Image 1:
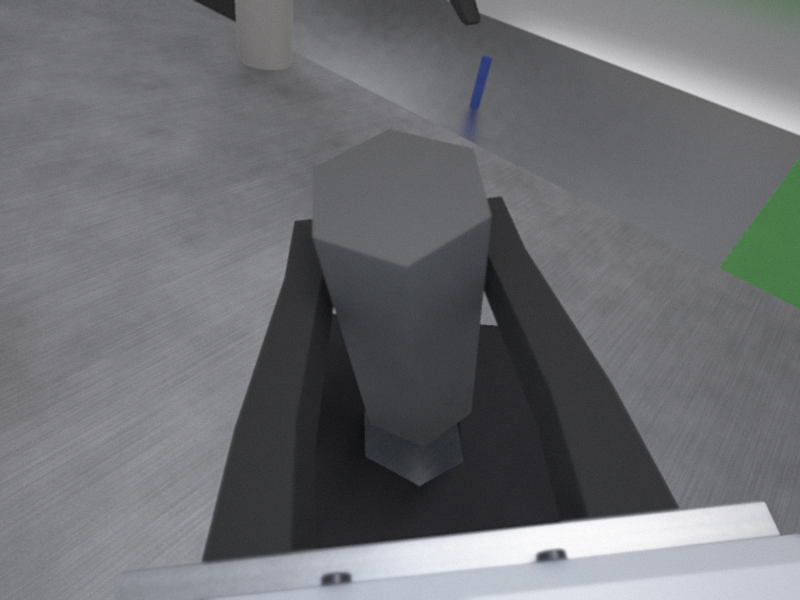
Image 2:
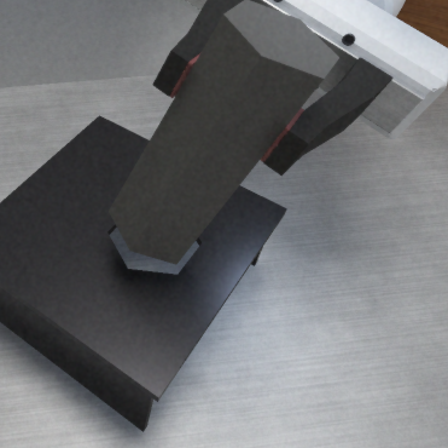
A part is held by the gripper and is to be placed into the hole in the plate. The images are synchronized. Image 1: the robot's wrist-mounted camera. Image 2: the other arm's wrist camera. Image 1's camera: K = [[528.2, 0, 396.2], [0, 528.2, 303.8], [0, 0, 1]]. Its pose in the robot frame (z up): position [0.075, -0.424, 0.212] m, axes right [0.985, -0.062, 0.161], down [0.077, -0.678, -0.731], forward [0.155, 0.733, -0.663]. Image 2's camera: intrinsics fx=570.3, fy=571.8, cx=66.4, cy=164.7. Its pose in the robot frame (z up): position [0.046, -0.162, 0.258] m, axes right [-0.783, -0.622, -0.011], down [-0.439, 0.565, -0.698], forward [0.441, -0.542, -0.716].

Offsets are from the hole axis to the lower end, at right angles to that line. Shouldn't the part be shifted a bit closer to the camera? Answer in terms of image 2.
No

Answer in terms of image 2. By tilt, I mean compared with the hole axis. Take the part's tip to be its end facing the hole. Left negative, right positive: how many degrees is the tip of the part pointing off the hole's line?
-18°

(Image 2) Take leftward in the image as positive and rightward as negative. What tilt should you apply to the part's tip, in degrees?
-18°

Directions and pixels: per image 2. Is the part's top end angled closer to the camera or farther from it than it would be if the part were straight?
It's angled farther from the camera.

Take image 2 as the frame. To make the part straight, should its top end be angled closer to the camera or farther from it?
It should be angled closer to the camera.

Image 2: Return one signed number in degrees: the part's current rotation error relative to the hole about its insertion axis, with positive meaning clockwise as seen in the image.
-2

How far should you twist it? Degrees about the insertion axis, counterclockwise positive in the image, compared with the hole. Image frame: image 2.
-2
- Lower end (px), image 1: (417, 391)
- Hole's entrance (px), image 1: (414, 432)
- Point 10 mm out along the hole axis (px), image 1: (419, 416)
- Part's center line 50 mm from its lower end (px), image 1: (409, 317)
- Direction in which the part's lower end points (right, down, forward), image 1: [0.08, 0.56, 0.82]
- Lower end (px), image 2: (153, 224)
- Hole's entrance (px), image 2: (154, 237)
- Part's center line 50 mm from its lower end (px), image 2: (208, 144)
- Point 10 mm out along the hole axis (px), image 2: (156, 223)
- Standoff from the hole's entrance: 16.5 mm
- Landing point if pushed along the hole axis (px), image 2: (149, 247)
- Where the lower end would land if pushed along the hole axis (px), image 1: (409, 418)

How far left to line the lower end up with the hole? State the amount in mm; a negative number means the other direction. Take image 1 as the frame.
-3.4

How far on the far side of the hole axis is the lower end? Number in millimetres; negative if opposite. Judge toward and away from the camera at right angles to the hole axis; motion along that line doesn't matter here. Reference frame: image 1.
5.5

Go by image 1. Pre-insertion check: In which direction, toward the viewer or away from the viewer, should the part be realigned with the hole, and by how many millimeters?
Toward the viewer, 5.5 mm

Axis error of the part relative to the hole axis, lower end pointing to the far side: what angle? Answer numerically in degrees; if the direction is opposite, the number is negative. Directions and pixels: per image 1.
17

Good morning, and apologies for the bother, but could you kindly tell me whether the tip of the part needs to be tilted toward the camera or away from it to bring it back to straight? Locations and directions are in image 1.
Toward
